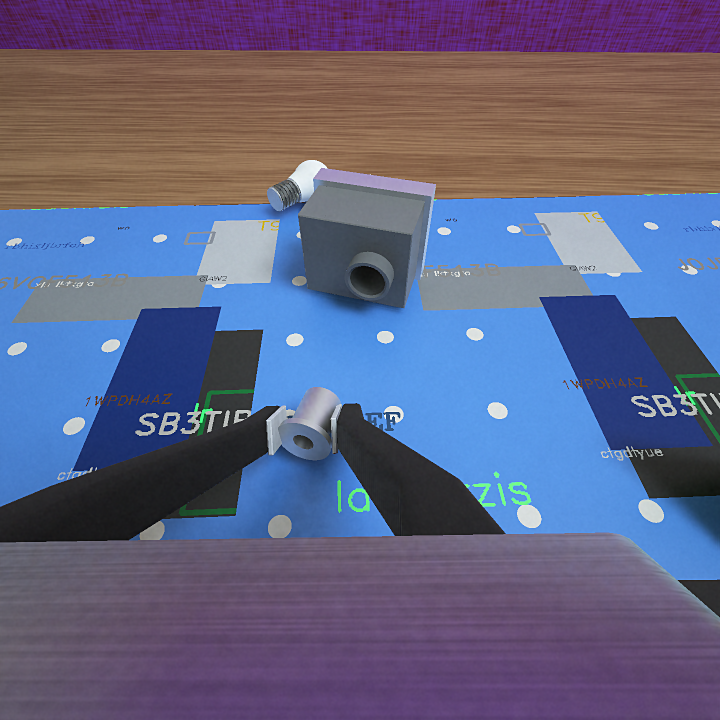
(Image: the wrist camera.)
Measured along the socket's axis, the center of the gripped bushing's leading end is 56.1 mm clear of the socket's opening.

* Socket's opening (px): [366, 282]
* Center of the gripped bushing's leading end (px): [322, 400]
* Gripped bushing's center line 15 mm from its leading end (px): [307, 433]
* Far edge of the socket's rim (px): [361, 294]
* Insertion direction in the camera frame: [0.29, -0.74, 0.61]
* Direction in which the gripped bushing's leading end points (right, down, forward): [0.27, -0.64, 0.72]
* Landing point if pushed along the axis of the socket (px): [367, 296]
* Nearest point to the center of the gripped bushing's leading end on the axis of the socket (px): [320, 387]
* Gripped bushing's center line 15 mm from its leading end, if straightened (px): [307, 437]

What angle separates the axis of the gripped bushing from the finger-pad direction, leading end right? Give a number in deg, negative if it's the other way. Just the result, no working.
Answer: 15

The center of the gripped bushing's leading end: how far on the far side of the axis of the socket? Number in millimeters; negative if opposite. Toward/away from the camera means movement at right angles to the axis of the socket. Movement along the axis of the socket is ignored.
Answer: 8

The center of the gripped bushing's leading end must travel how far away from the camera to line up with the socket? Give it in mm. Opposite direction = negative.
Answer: -8

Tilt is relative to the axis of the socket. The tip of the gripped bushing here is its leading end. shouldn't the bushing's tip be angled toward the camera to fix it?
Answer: yes
